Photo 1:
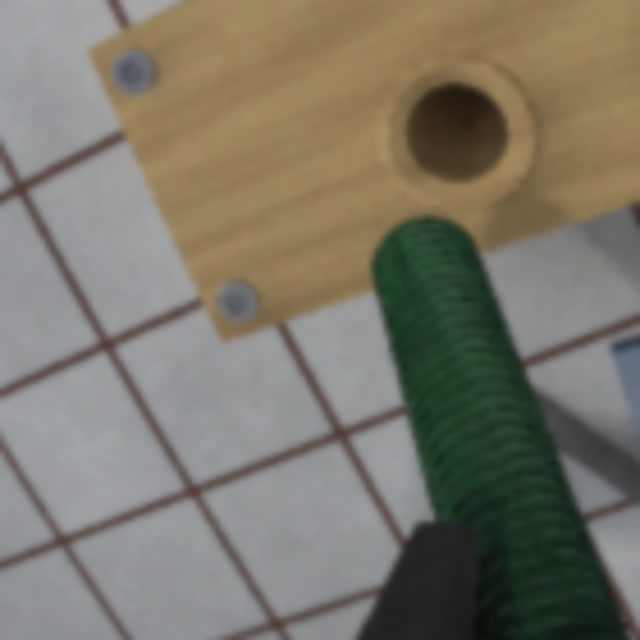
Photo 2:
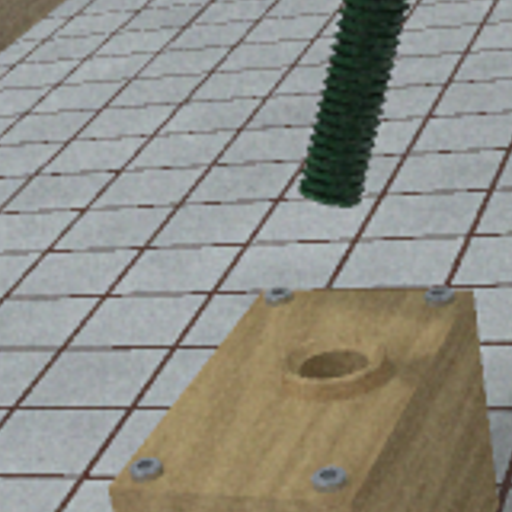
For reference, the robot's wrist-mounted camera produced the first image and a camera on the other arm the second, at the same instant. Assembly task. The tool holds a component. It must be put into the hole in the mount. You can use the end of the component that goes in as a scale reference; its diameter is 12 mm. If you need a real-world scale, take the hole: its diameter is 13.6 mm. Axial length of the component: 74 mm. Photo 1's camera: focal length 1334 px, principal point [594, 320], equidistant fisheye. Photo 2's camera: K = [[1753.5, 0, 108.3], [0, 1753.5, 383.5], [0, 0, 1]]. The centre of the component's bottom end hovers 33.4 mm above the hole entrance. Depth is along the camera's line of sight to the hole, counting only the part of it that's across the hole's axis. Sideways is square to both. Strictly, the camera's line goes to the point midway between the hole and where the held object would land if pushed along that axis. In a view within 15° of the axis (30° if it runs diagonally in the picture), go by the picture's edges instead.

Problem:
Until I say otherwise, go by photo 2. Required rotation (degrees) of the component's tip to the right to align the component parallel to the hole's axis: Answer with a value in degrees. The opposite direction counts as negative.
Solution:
21
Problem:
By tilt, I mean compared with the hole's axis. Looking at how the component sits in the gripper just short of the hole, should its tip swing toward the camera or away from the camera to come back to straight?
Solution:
Its tip should swing 4° away from the camera.
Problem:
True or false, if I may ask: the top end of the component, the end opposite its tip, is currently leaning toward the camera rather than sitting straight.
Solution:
False
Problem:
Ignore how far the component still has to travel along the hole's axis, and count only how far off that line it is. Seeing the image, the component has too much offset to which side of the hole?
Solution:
The right
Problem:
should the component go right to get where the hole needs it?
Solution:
no
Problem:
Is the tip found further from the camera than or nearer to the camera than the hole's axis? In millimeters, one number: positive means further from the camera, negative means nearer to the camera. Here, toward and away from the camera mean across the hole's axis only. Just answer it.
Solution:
-2.7
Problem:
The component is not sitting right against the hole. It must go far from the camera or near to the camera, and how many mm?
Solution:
Far from the camera, by 2.7 mm.
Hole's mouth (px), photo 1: [454, 137]
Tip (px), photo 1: [423, 260]
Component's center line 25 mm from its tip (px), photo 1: [471, 407]
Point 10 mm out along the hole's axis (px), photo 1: [444, 158]
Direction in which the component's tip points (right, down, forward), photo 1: [-0.27, -0.57, 0.78]
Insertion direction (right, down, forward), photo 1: [0.02, -0.38, 0.92]
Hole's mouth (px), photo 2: [332, 357]
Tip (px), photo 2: [328, 197]
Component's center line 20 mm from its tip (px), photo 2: [354, 90]
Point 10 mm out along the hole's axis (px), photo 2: [324, 310]
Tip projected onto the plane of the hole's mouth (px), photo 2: [354, 360]
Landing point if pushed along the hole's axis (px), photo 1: [461, 173]
